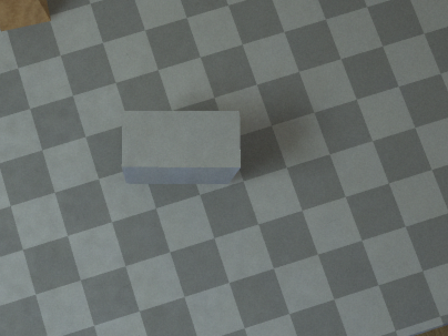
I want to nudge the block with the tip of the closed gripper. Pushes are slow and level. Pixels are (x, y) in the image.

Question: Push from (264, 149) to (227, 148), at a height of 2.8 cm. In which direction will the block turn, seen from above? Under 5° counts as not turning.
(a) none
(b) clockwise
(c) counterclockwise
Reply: a
